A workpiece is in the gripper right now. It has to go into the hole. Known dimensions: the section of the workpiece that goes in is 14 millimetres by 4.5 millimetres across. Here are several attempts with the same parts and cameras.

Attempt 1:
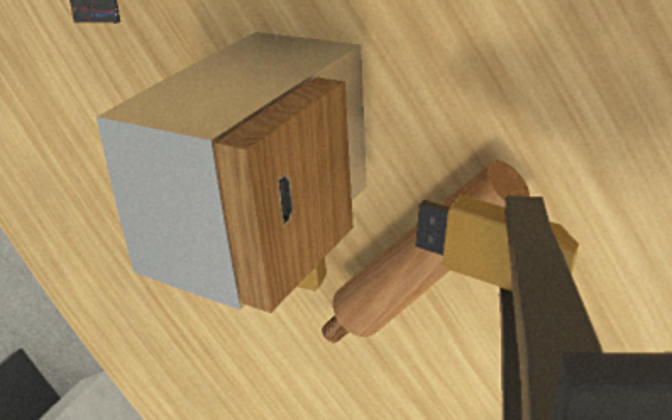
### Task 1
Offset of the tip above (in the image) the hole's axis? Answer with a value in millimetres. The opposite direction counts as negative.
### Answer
2.7
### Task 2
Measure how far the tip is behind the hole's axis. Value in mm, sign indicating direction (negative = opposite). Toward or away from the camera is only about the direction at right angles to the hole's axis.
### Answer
3.9
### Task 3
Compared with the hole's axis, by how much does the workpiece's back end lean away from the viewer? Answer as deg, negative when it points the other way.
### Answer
3
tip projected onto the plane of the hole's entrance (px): (294, 191)

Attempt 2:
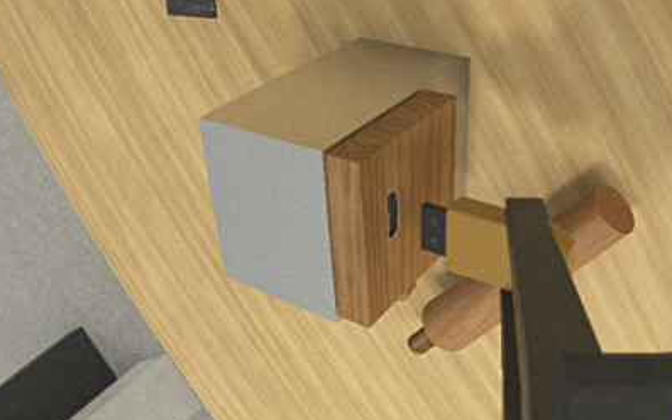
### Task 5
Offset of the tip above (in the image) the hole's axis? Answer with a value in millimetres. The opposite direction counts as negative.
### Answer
0.0
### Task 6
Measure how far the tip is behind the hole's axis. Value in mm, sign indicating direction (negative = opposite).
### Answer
0.0
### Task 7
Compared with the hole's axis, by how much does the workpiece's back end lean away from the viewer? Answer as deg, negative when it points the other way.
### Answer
0
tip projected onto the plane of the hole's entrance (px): (392, 213)

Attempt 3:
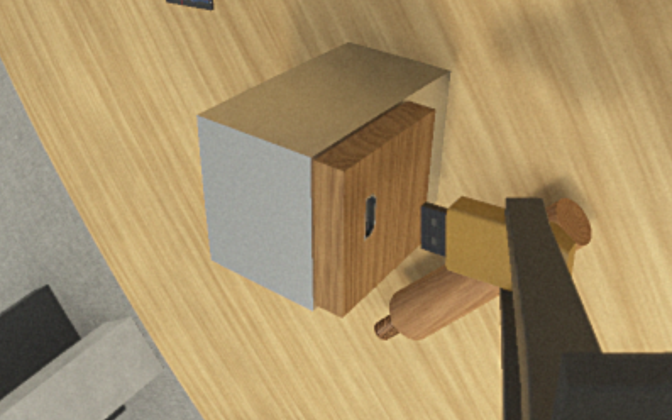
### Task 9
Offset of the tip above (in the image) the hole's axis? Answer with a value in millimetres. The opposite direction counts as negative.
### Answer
3.7
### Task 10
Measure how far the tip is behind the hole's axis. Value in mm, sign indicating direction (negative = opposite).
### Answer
-15.6
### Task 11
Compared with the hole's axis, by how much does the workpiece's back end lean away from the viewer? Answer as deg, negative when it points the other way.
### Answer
-3
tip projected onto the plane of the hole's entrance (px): (352, 195)

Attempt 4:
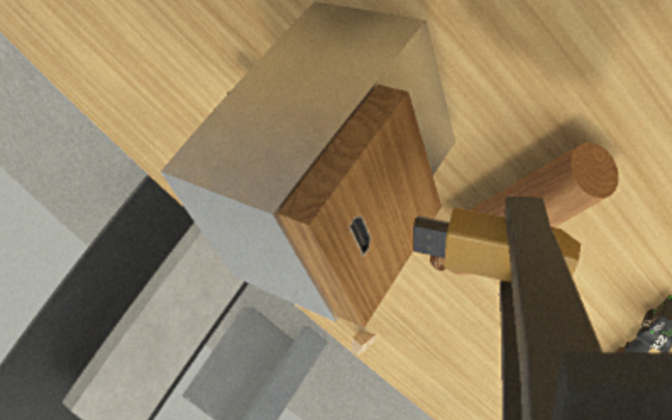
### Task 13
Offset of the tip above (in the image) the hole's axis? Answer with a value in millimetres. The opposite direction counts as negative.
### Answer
5.5
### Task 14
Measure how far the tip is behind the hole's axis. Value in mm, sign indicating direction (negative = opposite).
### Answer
-9.9
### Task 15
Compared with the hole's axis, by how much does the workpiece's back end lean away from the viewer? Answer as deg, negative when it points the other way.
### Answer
20
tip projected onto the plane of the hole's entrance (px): (350, 209)

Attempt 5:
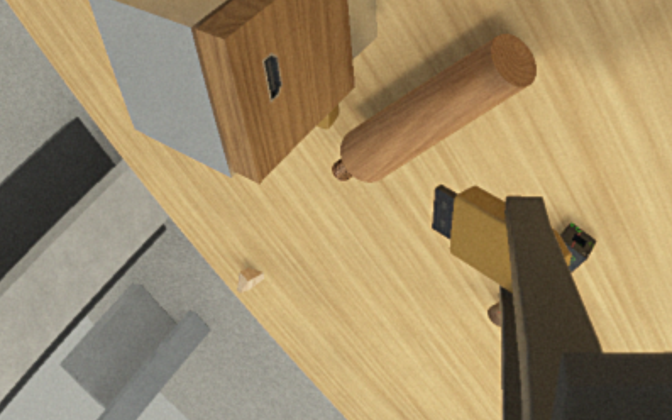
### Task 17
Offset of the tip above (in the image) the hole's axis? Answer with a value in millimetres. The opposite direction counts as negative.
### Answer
-15.2
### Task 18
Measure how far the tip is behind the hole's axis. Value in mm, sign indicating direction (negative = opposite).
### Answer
21.4
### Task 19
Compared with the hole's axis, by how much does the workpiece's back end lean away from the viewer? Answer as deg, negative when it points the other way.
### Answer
-15
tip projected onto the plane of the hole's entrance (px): (288, 138)

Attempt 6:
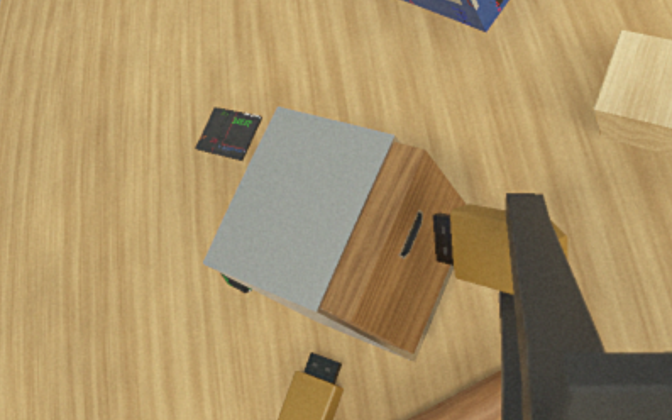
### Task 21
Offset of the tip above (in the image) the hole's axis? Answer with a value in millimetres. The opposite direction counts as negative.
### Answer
2.2
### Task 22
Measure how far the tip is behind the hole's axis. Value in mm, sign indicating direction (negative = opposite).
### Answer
-8.2
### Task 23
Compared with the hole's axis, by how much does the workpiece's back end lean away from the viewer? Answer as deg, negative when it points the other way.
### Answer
-19
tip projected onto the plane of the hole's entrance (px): (403, 224)

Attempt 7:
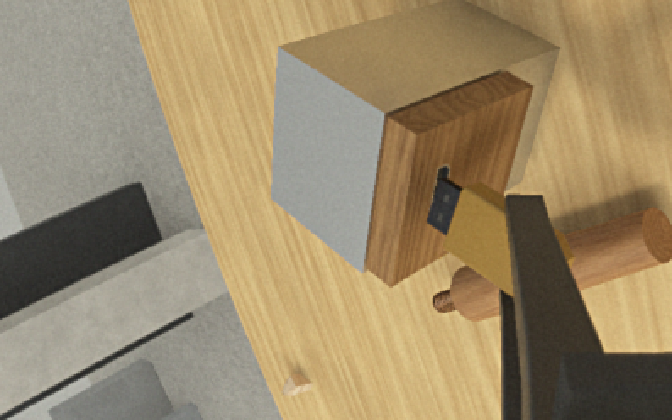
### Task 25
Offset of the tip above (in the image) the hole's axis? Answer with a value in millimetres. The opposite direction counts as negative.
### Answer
-3.3
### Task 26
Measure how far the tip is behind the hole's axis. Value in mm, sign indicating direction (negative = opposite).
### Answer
-4.2
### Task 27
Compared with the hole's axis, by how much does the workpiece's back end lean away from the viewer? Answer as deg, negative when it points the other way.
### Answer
-1
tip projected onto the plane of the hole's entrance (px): (427, 192)

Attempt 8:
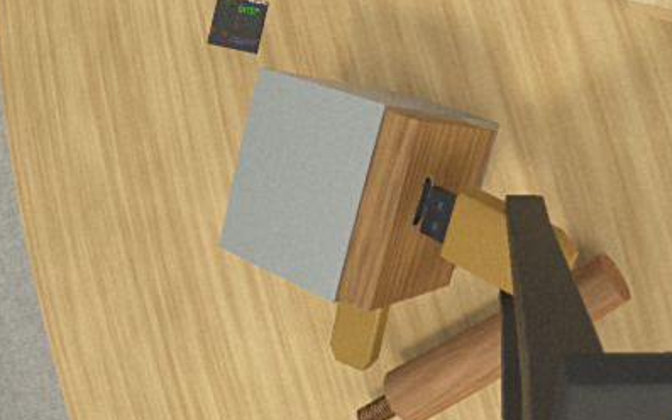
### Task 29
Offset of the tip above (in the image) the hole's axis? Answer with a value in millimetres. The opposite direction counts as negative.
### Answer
-1.1
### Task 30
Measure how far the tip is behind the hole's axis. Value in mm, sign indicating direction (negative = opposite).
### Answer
-5.1
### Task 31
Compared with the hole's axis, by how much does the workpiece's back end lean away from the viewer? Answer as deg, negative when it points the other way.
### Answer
1
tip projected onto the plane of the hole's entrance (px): (414, 201)
